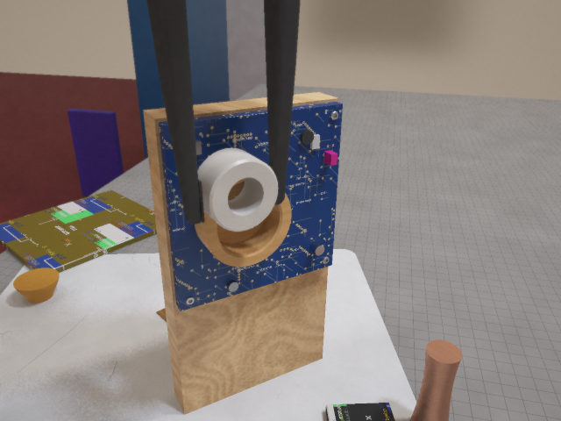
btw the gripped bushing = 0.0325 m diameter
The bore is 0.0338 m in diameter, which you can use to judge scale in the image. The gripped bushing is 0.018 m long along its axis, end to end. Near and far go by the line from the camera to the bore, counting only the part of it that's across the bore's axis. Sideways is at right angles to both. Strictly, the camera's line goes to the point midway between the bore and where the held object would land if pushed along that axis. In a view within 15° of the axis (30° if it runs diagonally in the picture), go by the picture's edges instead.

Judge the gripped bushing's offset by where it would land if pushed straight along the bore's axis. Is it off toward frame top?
Yes
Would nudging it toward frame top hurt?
Yes
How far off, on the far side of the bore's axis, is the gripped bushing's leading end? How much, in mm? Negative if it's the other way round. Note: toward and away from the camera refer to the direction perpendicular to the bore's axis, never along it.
-26
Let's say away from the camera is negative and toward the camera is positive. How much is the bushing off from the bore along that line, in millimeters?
+26 mm
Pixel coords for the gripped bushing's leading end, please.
[227, 183]
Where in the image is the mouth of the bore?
[250, 224]
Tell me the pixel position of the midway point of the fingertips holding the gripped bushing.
[237, 212]
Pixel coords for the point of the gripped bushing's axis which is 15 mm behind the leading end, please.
[243, 194]
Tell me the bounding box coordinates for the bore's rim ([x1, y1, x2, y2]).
[218, 191, 280, 255]
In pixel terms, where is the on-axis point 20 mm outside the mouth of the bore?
[270, 241]
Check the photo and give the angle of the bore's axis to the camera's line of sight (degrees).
36°
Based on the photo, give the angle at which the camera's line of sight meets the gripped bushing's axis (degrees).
32°
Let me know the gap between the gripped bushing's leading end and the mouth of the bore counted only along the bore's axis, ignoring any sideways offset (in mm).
2 mm
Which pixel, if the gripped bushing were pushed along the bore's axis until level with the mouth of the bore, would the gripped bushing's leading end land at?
[226, 181]
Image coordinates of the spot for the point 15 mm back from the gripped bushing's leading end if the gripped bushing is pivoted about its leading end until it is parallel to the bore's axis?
[242, 194]
